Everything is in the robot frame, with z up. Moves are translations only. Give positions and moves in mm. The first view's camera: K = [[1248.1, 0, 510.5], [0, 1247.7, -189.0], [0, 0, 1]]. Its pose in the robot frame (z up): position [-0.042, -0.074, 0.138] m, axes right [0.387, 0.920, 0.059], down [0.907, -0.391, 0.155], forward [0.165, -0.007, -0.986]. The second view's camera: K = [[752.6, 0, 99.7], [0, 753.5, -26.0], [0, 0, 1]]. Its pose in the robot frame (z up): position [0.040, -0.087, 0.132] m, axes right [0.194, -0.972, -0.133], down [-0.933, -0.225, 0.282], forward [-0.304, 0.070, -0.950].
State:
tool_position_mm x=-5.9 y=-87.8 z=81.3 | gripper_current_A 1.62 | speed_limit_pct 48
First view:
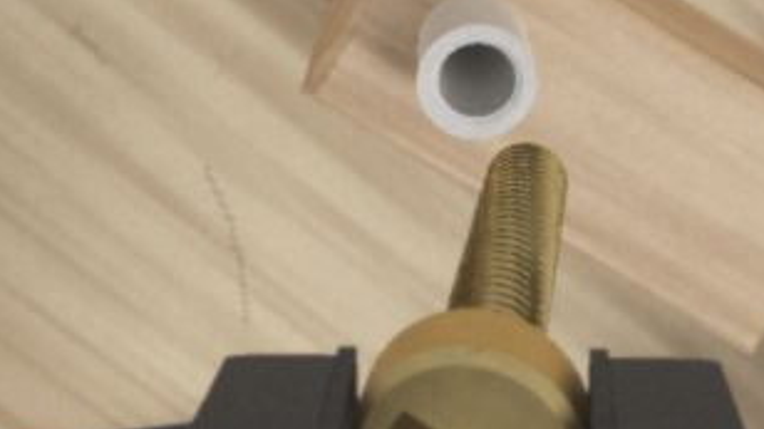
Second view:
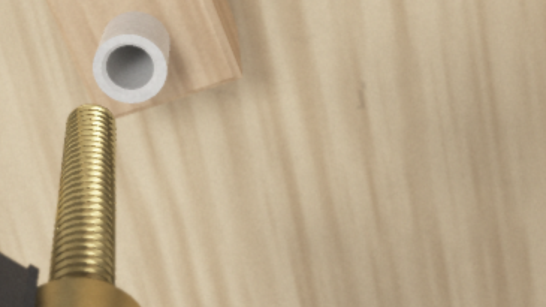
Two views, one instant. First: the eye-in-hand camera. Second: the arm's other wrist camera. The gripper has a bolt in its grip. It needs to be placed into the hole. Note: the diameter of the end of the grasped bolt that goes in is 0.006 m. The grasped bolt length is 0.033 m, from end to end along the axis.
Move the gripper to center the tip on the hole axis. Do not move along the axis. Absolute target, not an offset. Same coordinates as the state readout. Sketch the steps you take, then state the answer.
Now at x=-5.9 y=-87.8 z=81.3
Move by x=-1.0 y=-2.8 z=0.0
x: -5.9 - 1.0 = -6.9
y: -87.8 - 2.8 = -90.6
z: 81.3 + 0.0 = 81.3
Answer: x=-6.9 y=-90.6 z=81.3

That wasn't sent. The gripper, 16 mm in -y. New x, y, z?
x=-5.9 y=-103.8 z=81.3
